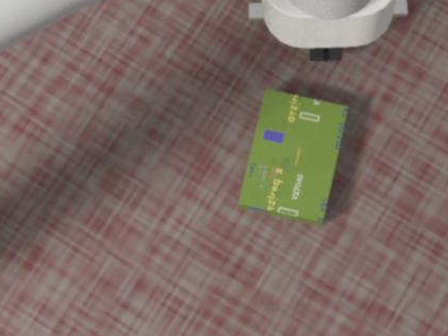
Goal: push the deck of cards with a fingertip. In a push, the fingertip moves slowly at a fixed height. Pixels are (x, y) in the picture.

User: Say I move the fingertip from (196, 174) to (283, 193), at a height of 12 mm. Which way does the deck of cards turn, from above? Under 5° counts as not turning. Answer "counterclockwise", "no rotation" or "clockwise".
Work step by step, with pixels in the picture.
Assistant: In the picture, it goes mostly right.
The center of mass is at (294, 157).
The push's line passes below the center of mass.
Pushing right, below the center of mass, turns it counterclockwise.
Answer: counterclockwise
